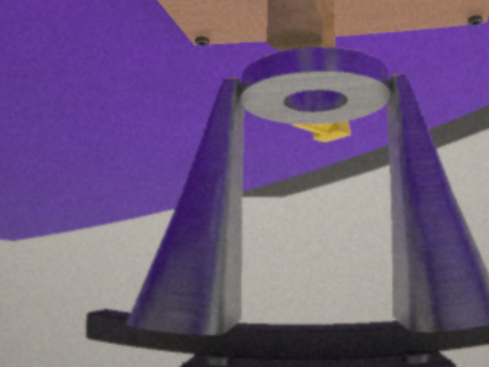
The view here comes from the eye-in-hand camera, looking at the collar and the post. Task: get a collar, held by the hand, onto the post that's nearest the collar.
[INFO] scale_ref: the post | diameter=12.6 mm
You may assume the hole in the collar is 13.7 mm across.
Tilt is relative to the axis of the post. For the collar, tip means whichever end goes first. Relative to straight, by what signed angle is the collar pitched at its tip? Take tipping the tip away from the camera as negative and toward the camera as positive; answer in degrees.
-4°

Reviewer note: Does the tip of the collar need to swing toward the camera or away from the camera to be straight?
The tip needs to swing 4° toward the camera.
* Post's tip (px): (294, 41)
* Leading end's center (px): (314, 78)
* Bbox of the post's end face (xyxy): [266, 29, 322, 51]
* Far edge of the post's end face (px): (295, 51)
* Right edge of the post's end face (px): (322, 40)
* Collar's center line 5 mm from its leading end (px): (315, 100)

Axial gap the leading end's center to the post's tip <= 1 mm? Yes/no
No
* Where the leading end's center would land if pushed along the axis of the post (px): (314, 39)
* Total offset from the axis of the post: 4 mm
